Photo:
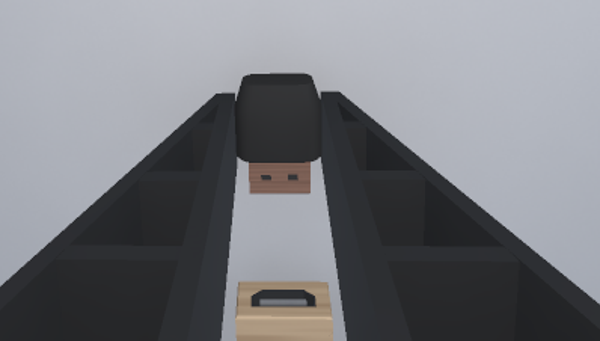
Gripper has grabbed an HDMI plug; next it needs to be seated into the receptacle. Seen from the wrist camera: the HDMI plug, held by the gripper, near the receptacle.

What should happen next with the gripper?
It's lined up and straight, so slide it straight in.

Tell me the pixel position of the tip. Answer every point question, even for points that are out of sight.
[279, 189]

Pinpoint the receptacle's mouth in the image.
[283, 298]

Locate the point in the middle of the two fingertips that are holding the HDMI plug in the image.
[278, 127]

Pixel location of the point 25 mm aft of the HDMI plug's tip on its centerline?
[277, 87]

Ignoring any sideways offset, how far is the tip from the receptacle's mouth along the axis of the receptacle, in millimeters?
29.3 mm

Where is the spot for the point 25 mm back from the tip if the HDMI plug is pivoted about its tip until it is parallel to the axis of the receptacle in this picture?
[276, 88]

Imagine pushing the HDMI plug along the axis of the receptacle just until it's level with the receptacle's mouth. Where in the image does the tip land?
[283, 298]

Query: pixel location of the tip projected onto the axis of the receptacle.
[279, 189]
